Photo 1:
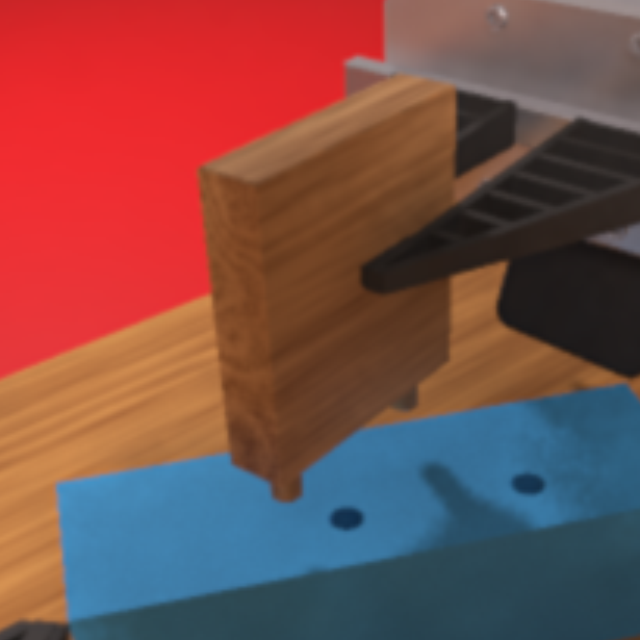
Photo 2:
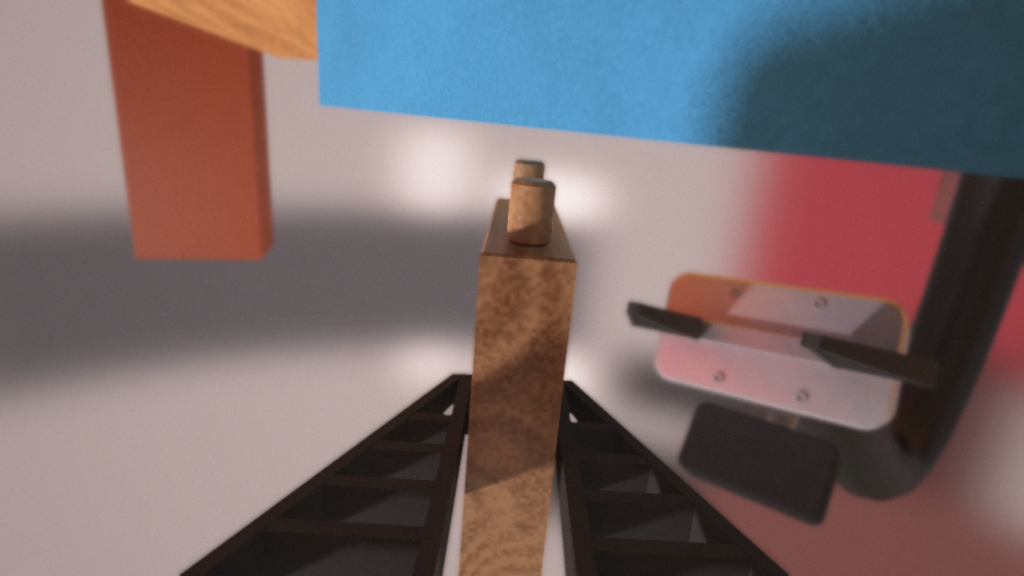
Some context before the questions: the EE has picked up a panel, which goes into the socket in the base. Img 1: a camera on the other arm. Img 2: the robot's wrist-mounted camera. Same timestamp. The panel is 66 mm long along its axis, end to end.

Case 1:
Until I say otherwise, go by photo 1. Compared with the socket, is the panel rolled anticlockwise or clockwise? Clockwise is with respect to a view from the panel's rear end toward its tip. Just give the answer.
anticlockwise
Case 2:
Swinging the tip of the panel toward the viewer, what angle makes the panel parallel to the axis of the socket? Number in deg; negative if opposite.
-1
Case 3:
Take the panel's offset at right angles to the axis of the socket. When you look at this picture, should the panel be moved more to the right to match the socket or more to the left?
right
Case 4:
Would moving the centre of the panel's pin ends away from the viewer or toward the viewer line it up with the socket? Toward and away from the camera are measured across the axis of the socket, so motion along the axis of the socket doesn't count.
toward
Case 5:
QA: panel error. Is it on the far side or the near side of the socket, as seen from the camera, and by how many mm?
Far side, 8.0 mm
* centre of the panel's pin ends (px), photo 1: (348, 447)
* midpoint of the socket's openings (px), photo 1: (438, 501)
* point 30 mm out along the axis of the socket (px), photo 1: (442, 372)
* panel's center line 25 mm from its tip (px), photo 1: (344, 338)
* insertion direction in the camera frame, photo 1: [0.03, 0.79, 0.62]
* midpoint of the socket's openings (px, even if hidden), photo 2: (658, 131)
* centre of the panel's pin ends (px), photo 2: (531, 168)
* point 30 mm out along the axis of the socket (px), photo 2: (634, 315)
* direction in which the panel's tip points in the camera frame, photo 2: [0.08, -0.96, -0.28]
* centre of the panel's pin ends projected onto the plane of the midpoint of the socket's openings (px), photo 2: (534, 123)
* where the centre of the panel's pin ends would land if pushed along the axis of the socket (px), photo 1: (349, 476)
